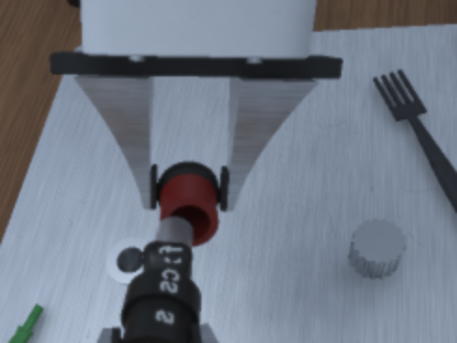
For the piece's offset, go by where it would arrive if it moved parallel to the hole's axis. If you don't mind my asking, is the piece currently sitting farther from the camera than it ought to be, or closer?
farther

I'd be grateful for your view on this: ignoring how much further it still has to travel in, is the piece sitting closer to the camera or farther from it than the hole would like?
farther

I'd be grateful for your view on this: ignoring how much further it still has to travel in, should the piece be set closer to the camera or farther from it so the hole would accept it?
closer

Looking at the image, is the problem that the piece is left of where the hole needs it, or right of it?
It's left of it.

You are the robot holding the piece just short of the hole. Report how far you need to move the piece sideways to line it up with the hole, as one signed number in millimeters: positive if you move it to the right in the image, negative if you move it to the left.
+5 mm

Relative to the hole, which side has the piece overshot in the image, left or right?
Left

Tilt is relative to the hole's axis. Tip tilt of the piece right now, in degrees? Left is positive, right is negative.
-5°
